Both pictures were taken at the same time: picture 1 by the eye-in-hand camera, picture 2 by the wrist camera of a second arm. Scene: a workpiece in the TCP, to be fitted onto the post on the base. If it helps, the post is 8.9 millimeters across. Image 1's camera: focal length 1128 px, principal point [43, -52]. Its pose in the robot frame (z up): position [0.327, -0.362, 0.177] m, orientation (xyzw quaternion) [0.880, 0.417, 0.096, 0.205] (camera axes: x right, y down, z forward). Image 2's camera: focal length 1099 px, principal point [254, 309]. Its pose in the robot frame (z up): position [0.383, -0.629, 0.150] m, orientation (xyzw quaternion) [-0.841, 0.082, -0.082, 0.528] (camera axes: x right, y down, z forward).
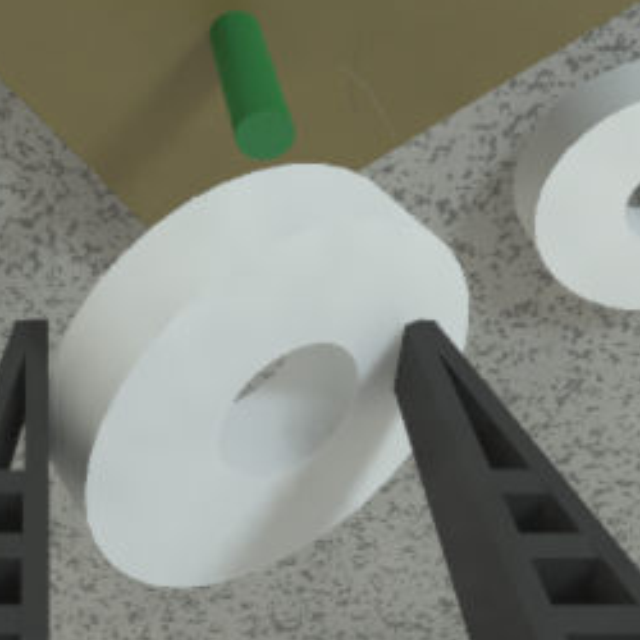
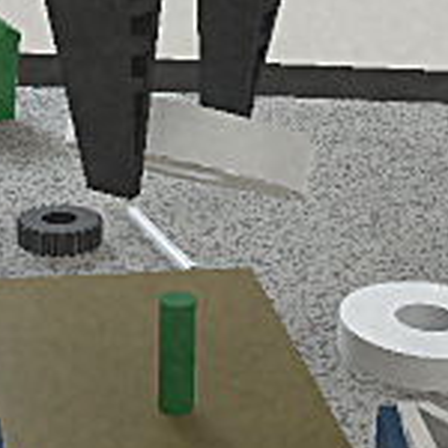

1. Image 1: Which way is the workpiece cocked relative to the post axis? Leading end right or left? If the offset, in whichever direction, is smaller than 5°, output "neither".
Left

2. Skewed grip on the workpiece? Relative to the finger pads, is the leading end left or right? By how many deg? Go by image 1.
Left, 25°

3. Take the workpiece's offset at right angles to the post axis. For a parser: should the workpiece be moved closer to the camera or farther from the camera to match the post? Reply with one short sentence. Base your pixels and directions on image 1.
It should be moved closer to the camera.

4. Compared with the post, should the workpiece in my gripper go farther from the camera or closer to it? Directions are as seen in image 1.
It should go closer to the camera.
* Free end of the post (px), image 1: [265, 135]
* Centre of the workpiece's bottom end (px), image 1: [236, 346]
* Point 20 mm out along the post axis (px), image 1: [292, 226]
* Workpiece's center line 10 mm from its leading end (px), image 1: [285, 405]
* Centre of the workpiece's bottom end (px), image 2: [185, 172]
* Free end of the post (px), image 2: [178, 298]
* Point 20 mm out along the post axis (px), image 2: [179, 218]
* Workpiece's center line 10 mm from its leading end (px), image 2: [195, 125]
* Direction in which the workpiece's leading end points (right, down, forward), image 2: [-0.21, 0.98, 0.04]
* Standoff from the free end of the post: 35 mm
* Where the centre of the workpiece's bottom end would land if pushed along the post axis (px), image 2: [181, 318]
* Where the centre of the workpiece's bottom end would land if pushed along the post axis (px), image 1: [200, 169]

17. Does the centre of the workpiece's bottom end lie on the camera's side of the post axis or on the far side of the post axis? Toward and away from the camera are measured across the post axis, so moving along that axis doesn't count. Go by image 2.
Camera's side
